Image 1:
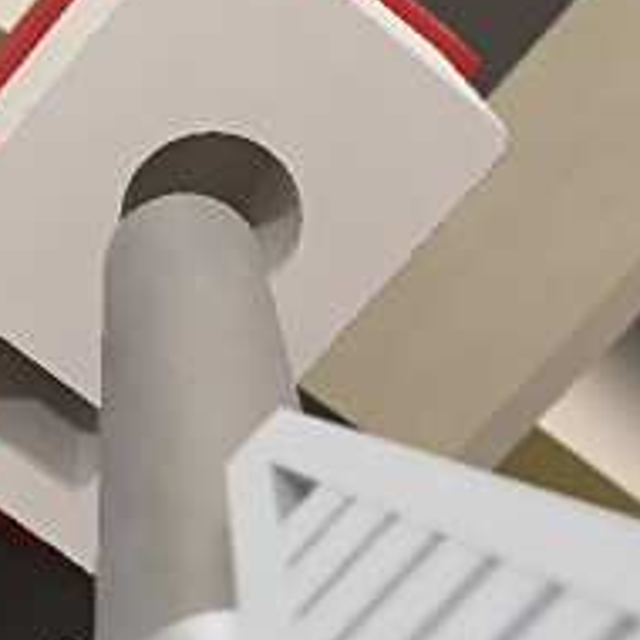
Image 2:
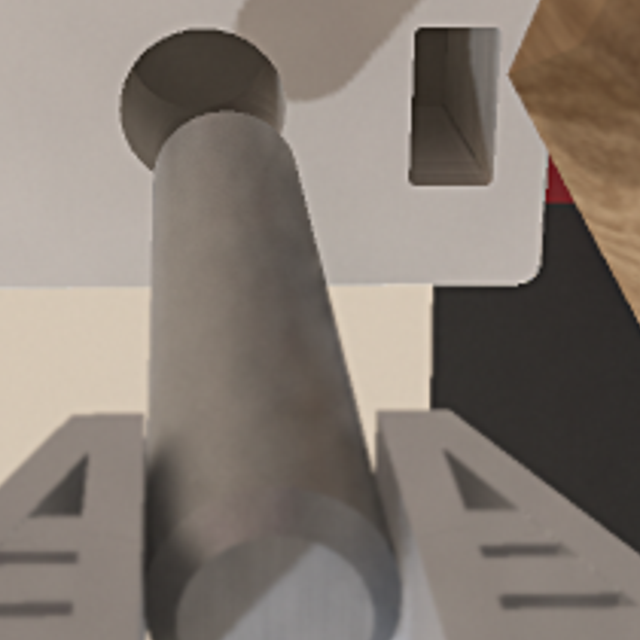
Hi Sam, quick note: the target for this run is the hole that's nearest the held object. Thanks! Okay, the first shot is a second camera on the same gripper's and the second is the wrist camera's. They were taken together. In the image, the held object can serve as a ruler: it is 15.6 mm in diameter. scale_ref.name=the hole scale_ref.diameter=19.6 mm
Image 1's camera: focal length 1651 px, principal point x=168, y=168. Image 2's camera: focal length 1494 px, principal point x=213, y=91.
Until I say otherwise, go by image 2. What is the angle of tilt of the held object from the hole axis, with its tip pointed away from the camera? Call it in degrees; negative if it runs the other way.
0

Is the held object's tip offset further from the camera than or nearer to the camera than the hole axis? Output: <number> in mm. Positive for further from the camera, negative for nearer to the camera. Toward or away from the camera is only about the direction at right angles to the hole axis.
+3.2

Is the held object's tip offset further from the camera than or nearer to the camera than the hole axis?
further
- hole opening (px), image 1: x=211, y=219
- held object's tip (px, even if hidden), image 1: x=182, y=263
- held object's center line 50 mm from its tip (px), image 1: x=210, y=505
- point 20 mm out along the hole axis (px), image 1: x=222, y=285
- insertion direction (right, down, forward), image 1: [-0.03, -0.28, 0.96]
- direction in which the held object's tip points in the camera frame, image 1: [-0.03, -0.28, 0.96]
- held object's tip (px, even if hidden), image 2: x=225, y=174
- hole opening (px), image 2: x=203, y=109
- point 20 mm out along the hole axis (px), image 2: x=207, y=165
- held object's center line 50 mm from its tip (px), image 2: x=249, y=393
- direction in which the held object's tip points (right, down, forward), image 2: [-0.03, -0.28, 0.96]
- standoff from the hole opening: 14.4 mm
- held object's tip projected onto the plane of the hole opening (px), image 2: x=220, y=133
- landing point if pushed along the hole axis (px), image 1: x=177, y=217

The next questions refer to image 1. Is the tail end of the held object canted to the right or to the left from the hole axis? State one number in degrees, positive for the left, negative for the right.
0
